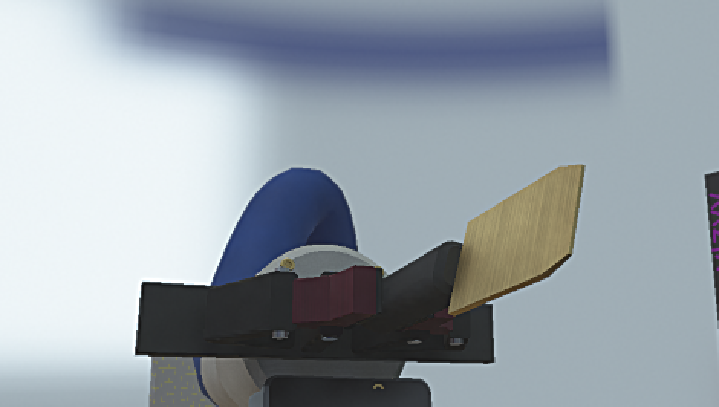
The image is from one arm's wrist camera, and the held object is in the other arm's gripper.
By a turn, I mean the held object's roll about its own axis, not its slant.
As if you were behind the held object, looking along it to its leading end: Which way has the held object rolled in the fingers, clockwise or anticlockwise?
anticlockwise

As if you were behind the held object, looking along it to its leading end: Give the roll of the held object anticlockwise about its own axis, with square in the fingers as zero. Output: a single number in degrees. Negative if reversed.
15

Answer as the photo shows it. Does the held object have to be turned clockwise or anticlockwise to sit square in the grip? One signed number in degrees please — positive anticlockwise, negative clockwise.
15
